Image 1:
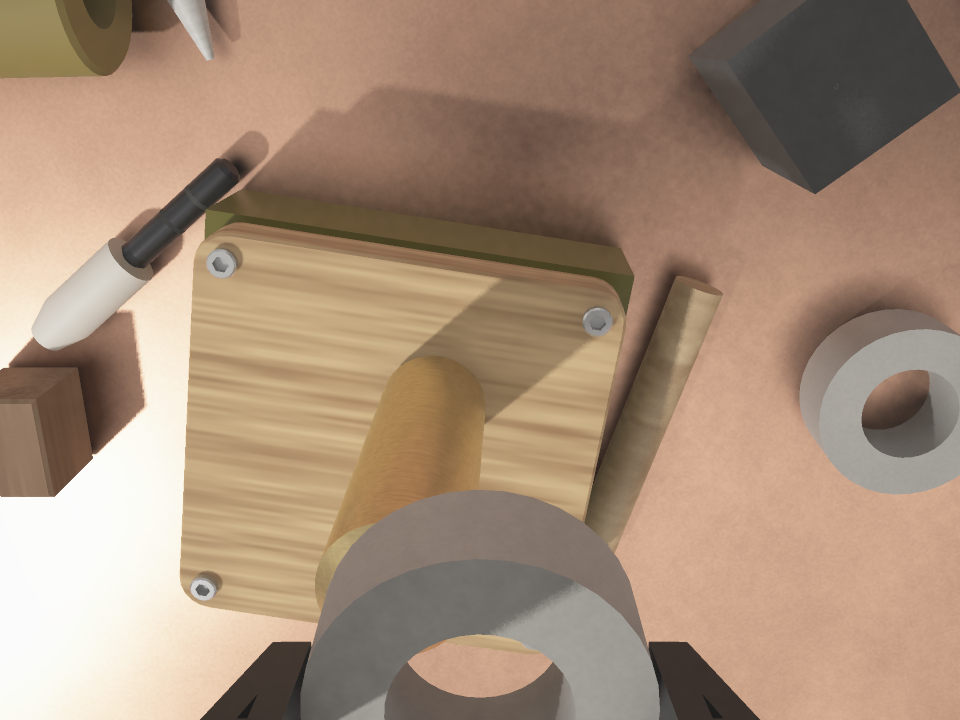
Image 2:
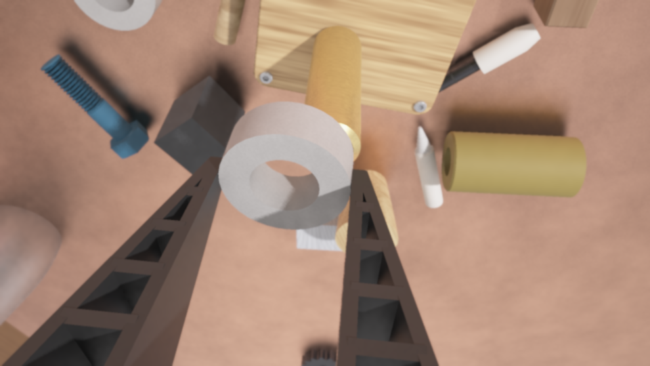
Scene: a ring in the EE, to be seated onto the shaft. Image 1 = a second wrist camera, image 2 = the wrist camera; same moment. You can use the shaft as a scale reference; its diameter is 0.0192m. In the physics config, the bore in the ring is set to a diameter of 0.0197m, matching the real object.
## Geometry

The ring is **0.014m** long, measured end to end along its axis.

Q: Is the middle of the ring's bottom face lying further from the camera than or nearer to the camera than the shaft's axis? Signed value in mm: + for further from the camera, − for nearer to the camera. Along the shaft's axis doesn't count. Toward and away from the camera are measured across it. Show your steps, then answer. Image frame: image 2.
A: Image 2: leading end at (291, 152), shaft at (329, 150)
Image 1: leading end at (480, 629), shaft at (390, 600)
Let g be the gap along the axis, d the offset away from image 2's camera, and s the offset to the right in image 2
s ≈ -11.1 mm
In image 2 it looks 1.4 mm out along the axis: 0.65 g + 0.76 d + 0.04 s = 1.4
In image 1 it looks 1.0 mm out along the axis: 0.57 g - 0.81 d + 0.11 s = 1.0
Solving: g = 3.3 mm, d = -0.4 mm
=> -0.4
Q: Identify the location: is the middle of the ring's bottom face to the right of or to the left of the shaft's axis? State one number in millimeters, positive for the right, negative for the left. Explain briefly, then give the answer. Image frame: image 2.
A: Leading end at (291, 152), shaft at (329, 150)
Gap along the axis ≈ 3.4 mm
Pushed straight on, it lands at (293, 145)
Its miss has a component of 36.3 px to the left
Scale that way ≈ 3.28 px/mm
Offset = 36.3 / 3.28 = 11.1 mm
=> -11.1
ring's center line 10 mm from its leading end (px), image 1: (480, 686)
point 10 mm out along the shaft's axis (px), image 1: (378, 653)
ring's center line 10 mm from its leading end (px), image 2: (286, 175)
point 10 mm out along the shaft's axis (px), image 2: (327, 173)
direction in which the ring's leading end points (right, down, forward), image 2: [0.10, -0.70, 0.71]
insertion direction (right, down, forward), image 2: [0.06, -0.70, 0.71]
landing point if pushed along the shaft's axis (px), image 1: (481, 611)
